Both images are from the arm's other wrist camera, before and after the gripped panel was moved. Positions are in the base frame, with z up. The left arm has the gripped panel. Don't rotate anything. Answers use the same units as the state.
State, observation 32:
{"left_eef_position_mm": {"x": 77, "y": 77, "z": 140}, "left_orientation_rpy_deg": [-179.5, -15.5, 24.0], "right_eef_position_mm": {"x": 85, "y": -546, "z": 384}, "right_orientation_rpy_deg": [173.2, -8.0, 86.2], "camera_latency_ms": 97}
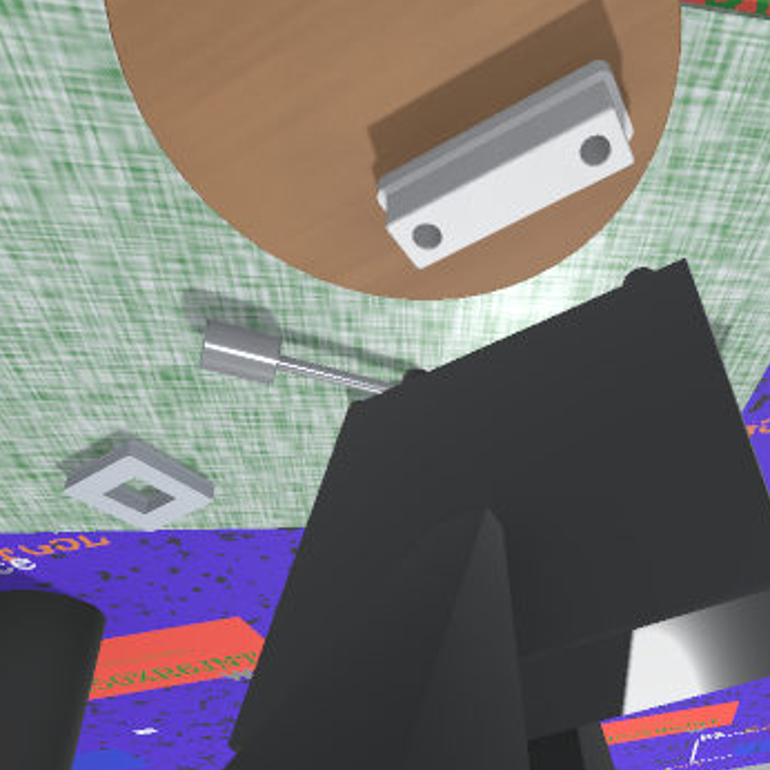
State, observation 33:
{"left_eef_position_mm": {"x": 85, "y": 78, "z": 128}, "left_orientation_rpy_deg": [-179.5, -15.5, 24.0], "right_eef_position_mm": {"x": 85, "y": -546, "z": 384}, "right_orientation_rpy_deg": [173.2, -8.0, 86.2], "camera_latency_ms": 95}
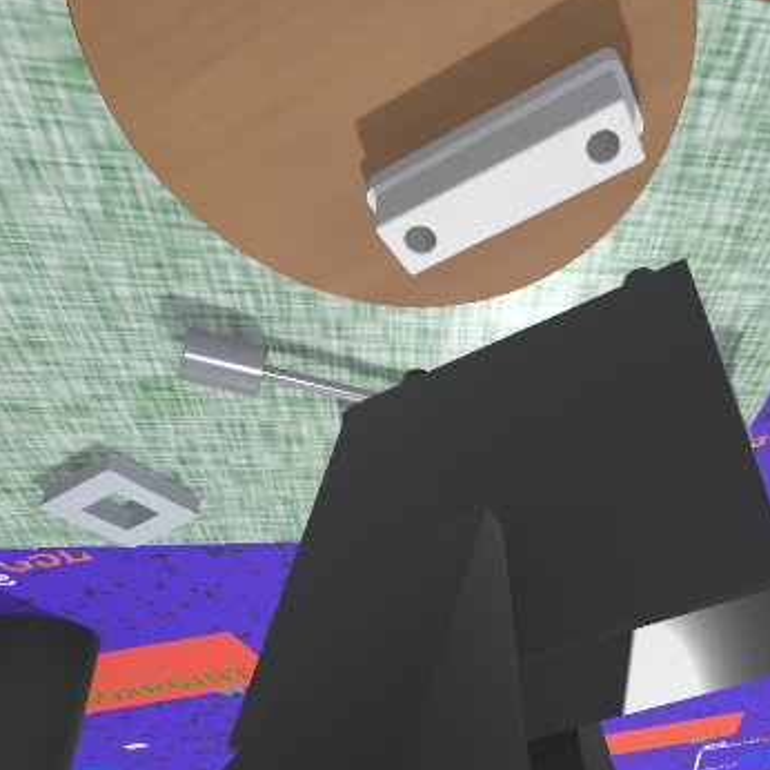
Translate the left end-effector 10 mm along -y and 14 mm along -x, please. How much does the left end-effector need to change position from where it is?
{"x": -14, "y": -10, "z": 0}
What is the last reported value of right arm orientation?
[173.2, -8.0, 86.2]
